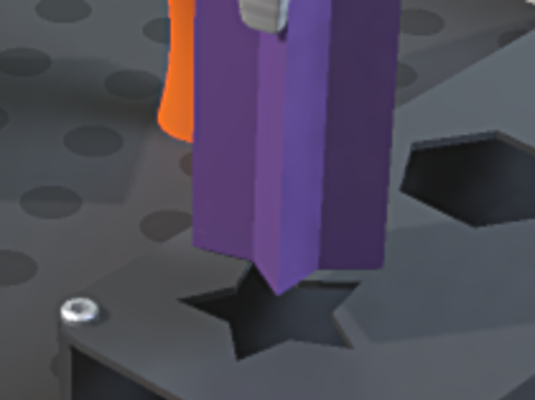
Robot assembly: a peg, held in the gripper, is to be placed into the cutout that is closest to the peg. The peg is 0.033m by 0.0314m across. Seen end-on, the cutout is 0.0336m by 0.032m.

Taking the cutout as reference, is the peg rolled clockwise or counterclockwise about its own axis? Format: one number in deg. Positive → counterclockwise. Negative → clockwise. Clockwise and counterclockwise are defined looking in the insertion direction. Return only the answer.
14
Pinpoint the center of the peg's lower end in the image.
[291, 245]
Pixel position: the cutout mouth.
[276, 308]
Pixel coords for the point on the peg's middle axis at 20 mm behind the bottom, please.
[295, 145]
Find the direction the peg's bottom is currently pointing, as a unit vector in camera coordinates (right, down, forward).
[-0.10, 0.75, 0.65]
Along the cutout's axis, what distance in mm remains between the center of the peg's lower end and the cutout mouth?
11.3 mm
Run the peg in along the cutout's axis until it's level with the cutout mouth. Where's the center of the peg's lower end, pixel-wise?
[289, 299]
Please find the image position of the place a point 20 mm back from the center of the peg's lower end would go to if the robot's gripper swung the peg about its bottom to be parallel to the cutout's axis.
[295, 145]
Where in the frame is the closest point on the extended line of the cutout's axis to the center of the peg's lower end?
[278, 254]
